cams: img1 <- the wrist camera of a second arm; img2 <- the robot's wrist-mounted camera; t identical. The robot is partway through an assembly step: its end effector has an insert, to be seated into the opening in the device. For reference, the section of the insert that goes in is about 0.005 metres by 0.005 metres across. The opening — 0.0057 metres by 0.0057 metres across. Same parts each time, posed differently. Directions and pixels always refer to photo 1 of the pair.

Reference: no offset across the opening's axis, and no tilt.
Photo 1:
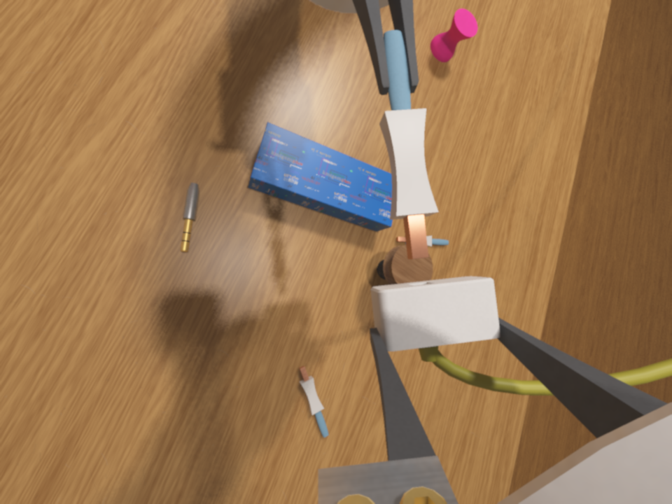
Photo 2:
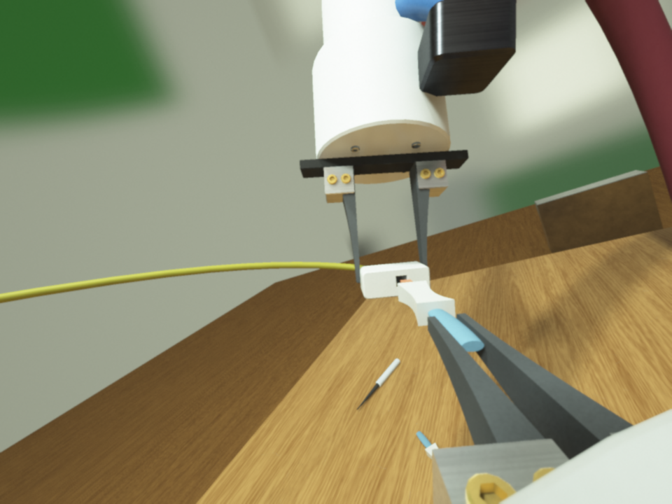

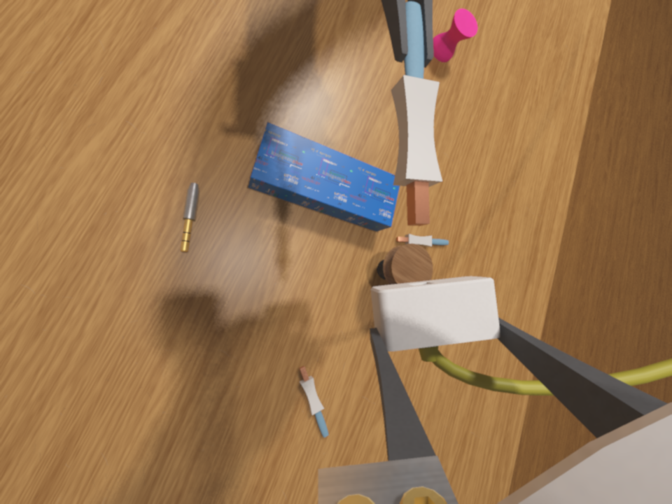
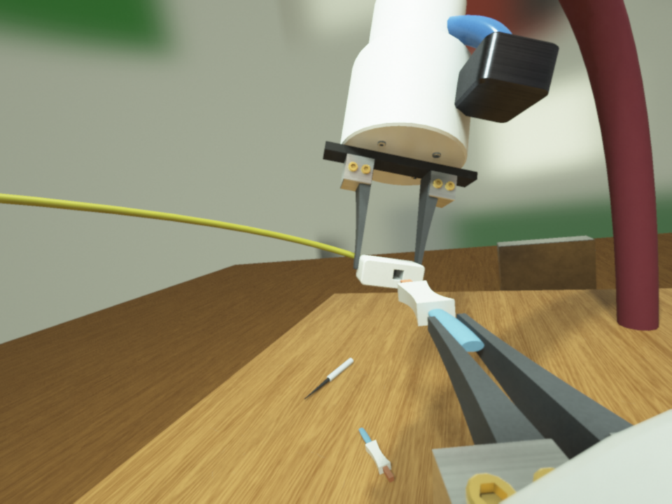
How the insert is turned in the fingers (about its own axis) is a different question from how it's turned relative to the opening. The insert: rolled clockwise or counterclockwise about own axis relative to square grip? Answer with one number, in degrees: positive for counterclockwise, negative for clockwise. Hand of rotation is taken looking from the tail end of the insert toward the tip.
0
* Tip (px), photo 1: (418, 224)
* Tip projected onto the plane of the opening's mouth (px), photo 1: (425, 282)
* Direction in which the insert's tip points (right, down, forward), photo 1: [0.01, 1.00, -0.05]

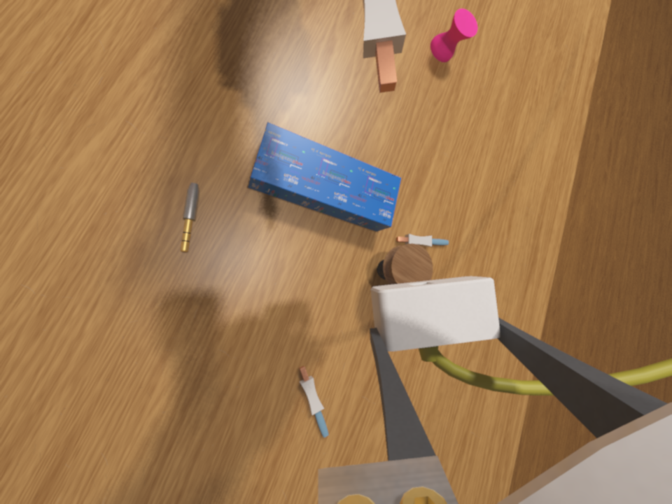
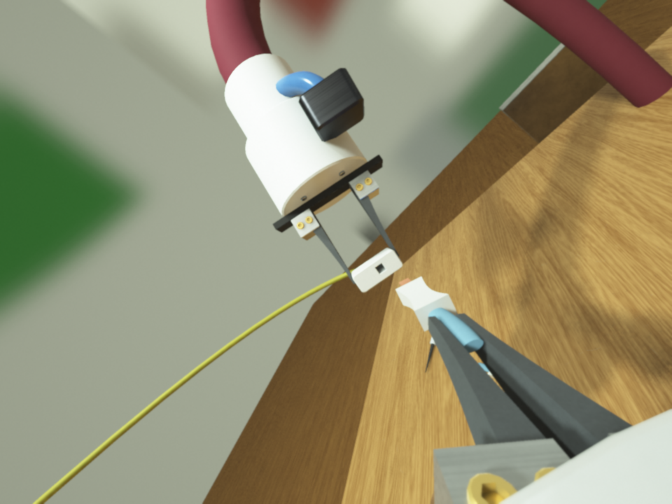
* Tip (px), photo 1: (388, 87)
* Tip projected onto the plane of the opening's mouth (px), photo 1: (410, 285)
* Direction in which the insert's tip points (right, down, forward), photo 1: [0.10, 0.99, -0.04]

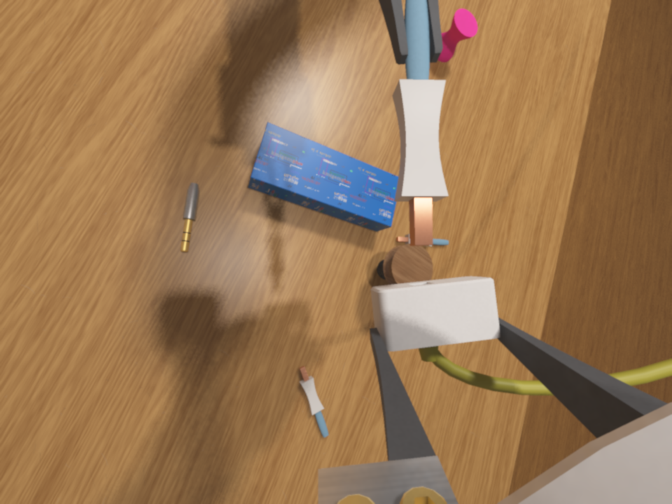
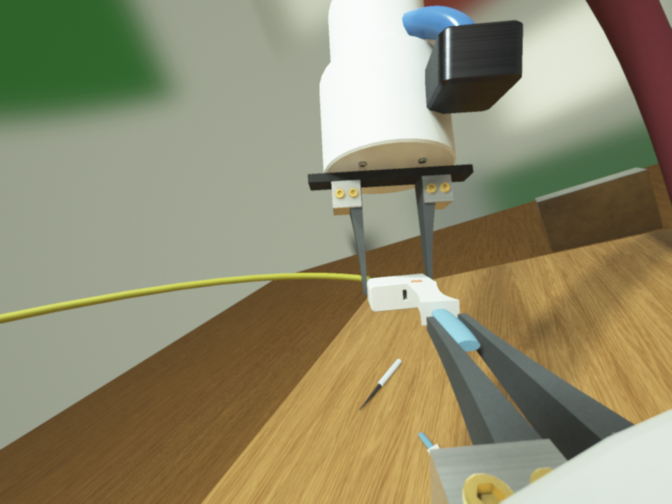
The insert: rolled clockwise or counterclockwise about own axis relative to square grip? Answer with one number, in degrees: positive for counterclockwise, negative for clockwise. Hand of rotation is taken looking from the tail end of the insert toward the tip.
-1
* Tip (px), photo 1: (421, 245)
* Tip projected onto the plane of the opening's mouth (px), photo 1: (425, 286)
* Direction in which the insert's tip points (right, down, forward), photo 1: [0.01, 1.00, -0.02]

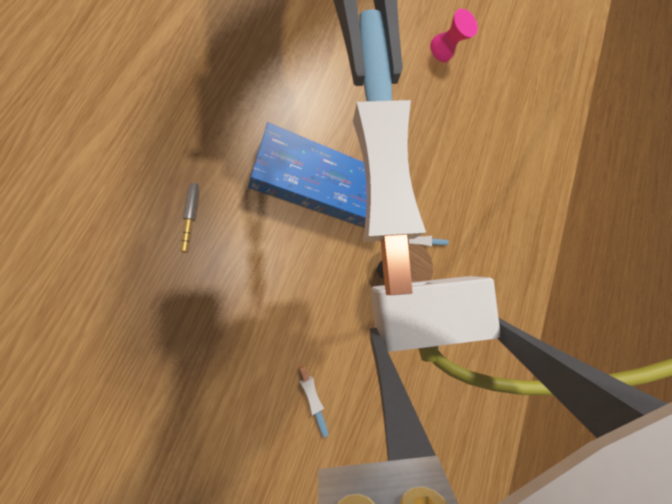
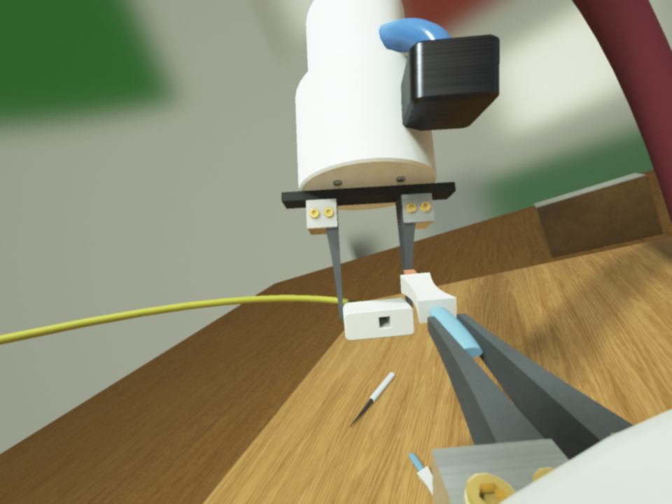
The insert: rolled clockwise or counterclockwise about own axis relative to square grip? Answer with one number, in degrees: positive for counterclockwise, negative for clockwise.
0
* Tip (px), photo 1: (398, 294)
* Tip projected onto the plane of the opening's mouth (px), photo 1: (399, 296)
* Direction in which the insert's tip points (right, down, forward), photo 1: [0.07, 0.99, -0.13]

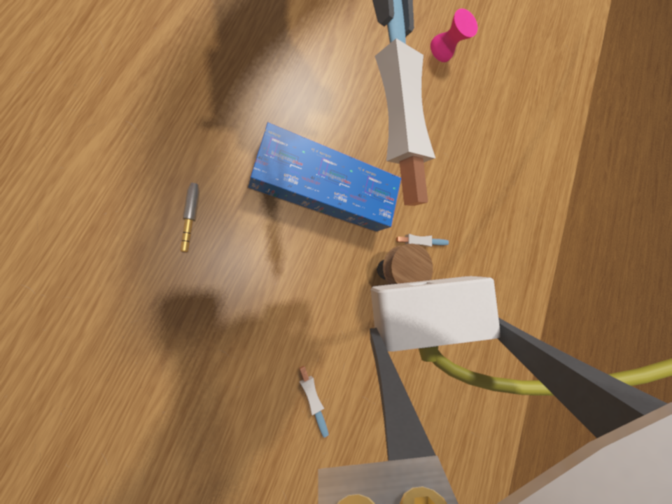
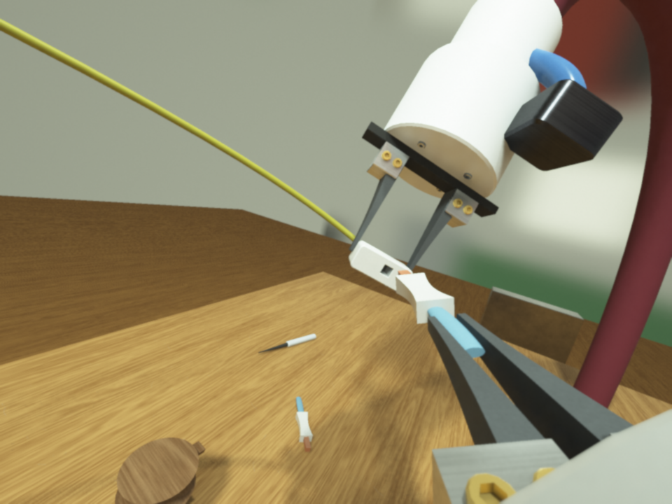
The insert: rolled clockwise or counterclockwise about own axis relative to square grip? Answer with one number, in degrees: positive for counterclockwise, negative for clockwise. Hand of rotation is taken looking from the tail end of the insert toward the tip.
0
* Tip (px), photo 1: (416, 204)
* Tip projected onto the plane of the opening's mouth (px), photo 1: (425, 285)
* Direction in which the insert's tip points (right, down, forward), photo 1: [0.10, 0.99, -0.04]
